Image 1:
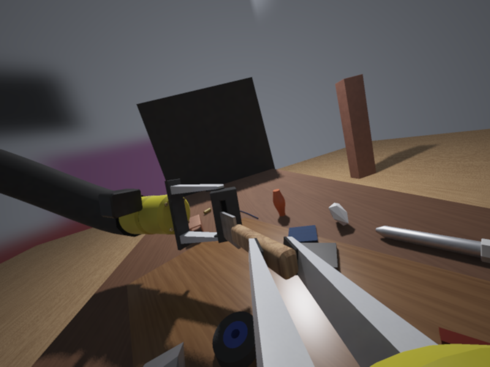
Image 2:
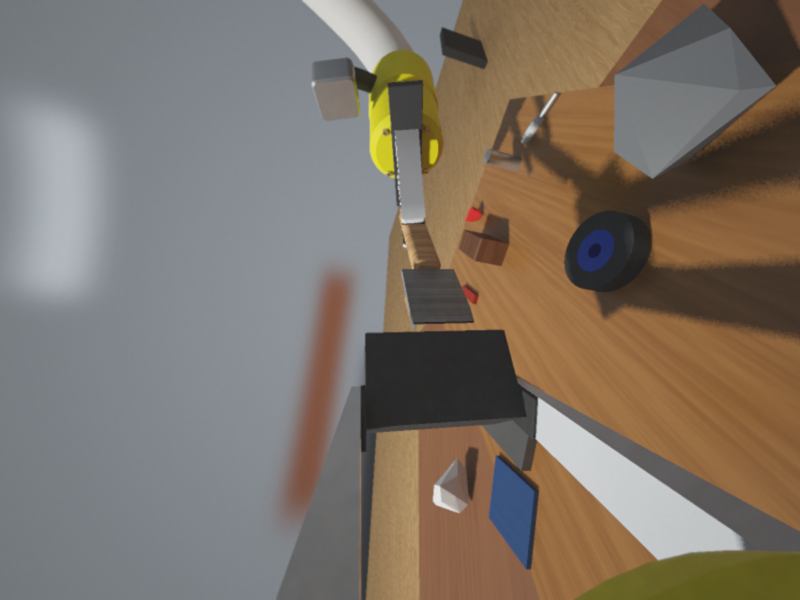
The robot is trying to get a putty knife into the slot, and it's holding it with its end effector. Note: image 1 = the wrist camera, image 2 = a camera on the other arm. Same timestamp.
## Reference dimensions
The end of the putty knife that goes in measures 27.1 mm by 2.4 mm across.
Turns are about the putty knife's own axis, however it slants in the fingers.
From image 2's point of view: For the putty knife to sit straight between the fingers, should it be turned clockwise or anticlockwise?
Anticlockwise
